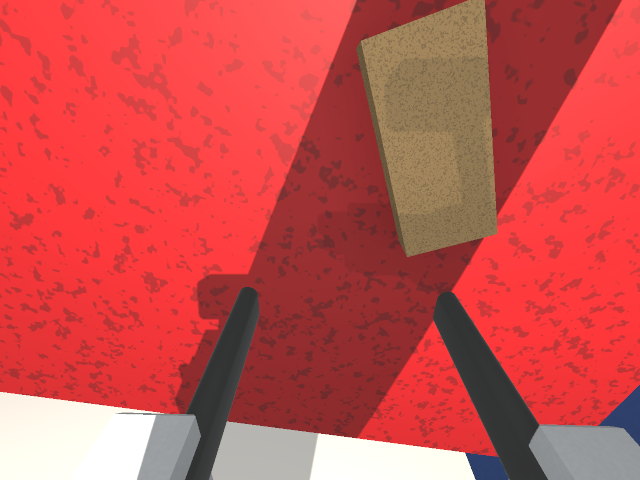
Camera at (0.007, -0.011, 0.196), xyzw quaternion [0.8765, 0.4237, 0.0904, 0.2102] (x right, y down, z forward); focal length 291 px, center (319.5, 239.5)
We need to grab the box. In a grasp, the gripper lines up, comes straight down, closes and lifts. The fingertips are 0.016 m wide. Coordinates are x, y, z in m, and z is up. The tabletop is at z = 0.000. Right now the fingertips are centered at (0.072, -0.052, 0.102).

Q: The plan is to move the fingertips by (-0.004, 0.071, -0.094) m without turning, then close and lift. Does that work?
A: Yes

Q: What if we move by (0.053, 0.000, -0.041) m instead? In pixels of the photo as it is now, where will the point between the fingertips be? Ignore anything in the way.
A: (395, 316)

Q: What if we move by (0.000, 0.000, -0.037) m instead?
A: (342, 259)

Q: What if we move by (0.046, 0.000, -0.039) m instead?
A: (389, 311)

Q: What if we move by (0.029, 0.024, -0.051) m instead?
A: (404, 257)

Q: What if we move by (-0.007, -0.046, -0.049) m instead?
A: (271, 281)

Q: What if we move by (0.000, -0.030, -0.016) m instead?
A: (293, 314)

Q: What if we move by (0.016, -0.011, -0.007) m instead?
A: (347, 329)

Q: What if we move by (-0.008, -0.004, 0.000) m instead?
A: (325, 296)
